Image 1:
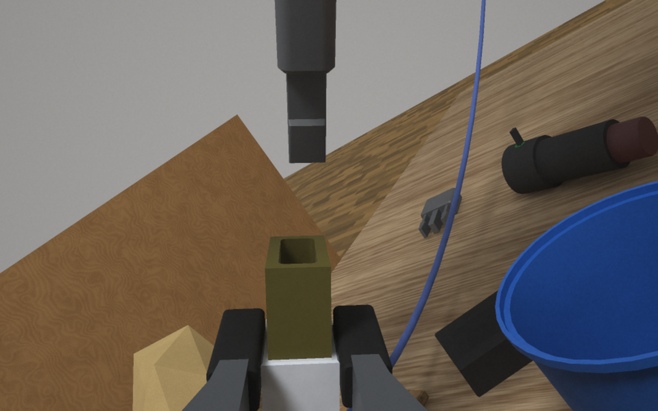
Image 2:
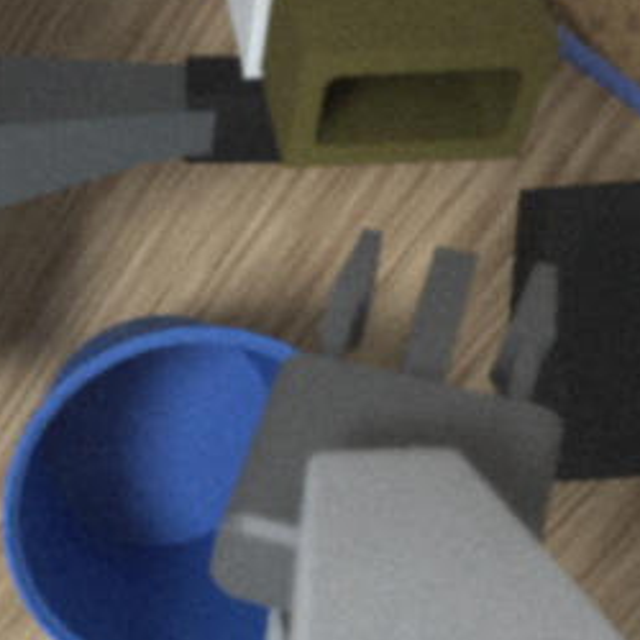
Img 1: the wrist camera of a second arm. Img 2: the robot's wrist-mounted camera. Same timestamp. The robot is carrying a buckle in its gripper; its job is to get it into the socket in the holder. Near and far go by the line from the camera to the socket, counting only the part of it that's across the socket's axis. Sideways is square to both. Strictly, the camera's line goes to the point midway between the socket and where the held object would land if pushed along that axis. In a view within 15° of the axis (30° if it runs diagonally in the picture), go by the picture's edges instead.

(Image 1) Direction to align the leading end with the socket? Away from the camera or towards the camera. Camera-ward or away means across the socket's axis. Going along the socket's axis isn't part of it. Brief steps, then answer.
Image 1: leading end at [306, 142], socket at [297, 250]
Image 2: leading end at [447, 278], socket at [416, 108]
Let g be the gap along the axis, d the offset away from image 1's camera, and s the offset to the right in image 1
s ≈ 2.4 mm
In image 1 it looks 23.0 mm out along the axis: 0.96 g + 0.28 d = 23.0
In image 2 it looks -2.5 mm across the axis (right is positive): 0.86 d - 0.5 s = -2.5
Solving: g = 24.4 mm, d = -1.5 mm
So: away
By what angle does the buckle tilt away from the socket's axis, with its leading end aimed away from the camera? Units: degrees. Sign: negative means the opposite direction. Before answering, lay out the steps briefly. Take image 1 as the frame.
If it were straight, the buckle would be seen about 85° from end-on
It's seen about 63° from end-on
Its back end leans 85 - 63 = 22° towards the camera, so its leading end points away from the camera
So: +22
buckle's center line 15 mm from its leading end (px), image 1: [305, 75]
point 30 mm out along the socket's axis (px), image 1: [294, 116]
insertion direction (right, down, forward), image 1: [0.01, 0.98, 0.20]
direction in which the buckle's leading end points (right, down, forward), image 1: [-0.01, 0.83, 0.55]
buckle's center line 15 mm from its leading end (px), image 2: [418, 383]
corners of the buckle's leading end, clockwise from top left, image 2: [362, 227], [558, 266], [531, 328], [346, 289]
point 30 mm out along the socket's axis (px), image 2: [485, 297]
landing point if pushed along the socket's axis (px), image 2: [396, 129]
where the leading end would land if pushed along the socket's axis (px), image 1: [308, 251]
